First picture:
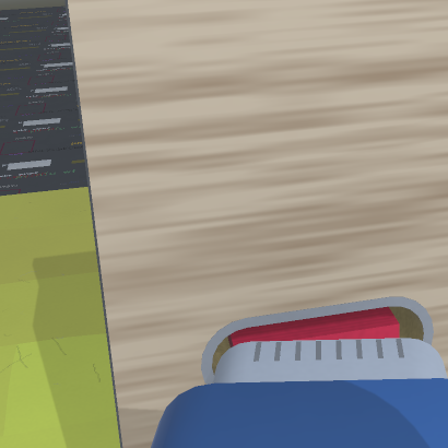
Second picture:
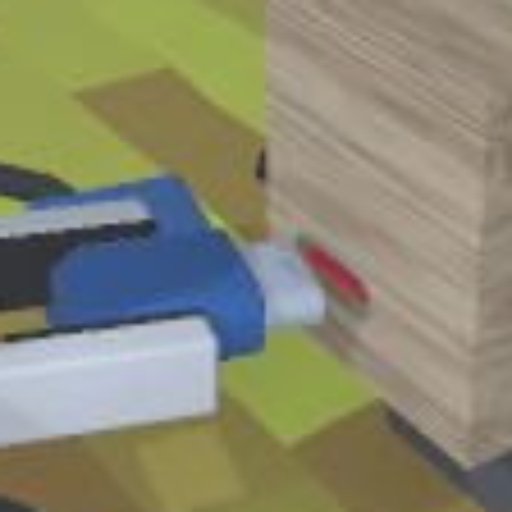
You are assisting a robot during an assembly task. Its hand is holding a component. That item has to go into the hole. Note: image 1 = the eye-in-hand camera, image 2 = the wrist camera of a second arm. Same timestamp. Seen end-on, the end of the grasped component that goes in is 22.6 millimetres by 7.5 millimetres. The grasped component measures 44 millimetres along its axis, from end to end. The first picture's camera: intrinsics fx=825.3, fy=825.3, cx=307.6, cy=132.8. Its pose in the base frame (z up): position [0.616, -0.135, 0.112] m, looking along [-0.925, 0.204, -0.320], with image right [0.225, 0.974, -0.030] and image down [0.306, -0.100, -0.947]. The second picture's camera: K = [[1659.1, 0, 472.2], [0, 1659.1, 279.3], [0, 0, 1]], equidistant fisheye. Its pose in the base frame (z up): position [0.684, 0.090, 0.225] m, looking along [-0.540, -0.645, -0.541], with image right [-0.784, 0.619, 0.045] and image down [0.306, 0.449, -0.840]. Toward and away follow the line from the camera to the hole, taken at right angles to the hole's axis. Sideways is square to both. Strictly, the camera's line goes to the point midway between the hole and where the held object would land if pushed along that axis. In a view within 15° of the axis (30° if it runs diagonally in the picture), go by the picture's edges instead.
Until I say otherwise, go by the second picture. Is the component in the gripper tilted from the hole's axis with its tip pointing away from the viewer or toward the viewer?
toward
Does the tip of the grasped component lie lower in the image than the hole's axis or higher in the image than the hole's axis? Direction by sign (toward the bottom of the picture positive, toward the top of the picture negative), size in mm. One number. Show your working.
Tip at [303, 280], hole at [331, 276]
Gap along the axis ≈ 5.7 mm
Pushed straight in, it lands at [330, 270]
Its miss has a component of 6.1 px toward the top of the picture
Scale that way ≈ 5.53 px/mm
Offset = 6.1 / 5.53 = 1.1 mm
So: -1.1
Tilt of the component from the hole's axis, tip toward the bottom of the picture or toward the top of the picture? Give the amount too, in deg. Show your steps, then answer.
Tip at [303, 280]
30 mm back along its center line: [141, 302]
If it were straight, that would be at [157, 334]
The difference has a component of 35.7 px toward the top of the picture
At about 5.81 px/mm, that's 35.7 / 5.81 = 6.1 mm
Its rear end leans asin(6.1 / 30) = 12° that way, so its tip points toward the bottom of the picture
So: 12° down
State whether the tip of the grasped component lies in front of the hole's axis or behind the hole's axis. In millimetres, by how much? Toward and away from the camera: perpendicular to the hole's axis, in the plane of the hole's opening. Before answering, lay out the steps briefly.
The second picture: tip at [303, 280], hole at [331, 276]
The first picture: tip at [329, 373], hole at [320, 349]
Let g be the gap along the axis, d the offset away from the second picture's camera, and s the offset downward in the second picture
s ≈ -1.1 mm
In the second picture it looks 4.9 mm out along the axis: 0.88 g + 0.47 d = 4.9
In the first picture it looks -0.1 mm across the axis (right is positive): -0.95 d + 0.33 s = -0.1
Solving: g = 5.7 mm, d = -0.3 mm
So: 0.3 mm in front
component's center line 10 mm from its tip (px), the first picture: [330, 434]
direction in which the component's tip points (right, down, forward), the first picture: [0.02, -0.25, 0.97]
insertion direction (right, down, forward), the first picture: [-0.23, -0.31, 0.93]
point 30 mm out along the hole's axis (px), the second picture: [188, 330]
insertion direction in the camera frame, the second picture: [0.78, -0.31, 0.54]
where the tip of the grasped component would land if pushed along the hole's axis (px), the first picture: [316, 341]
